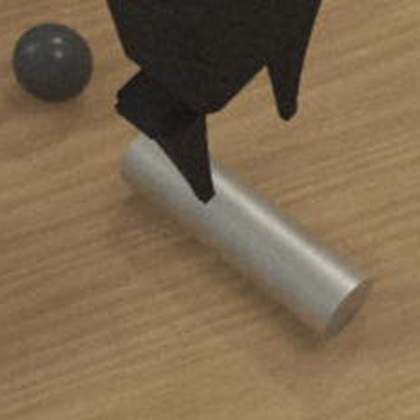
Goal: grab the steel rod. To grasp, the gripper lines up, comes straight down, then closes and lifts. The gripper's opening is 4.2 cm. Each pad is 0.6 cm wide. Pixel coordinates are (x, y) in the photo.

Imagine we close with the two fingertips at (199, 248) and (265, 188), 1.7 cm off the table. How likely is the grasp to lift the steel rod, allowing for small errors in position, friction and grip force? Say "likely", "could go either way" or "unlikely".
could go either way
